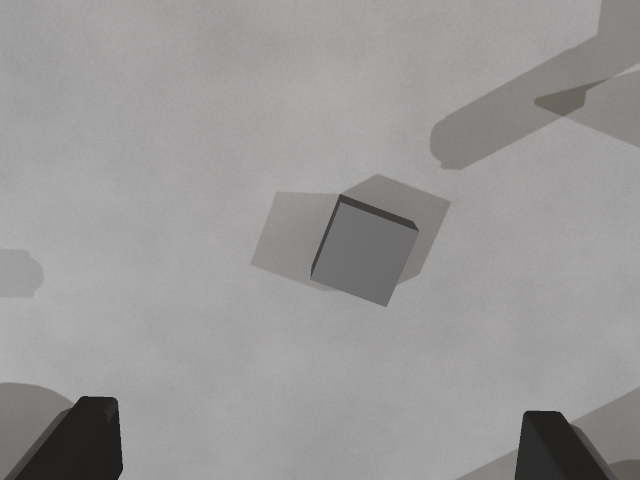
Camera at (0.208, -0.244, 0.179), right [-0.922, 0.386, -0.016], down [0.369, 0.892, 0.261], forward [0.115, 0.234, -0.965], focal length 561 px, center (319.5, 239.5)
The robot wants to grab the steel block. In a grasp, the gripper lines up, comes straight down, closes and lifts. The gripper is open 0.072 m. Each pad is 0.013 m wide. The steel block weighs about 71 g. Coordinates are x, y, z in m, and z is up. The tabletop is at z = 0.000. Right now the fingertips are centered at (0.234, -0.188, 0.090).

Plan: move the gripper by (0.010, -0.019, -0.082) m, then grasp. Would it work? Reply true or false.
false
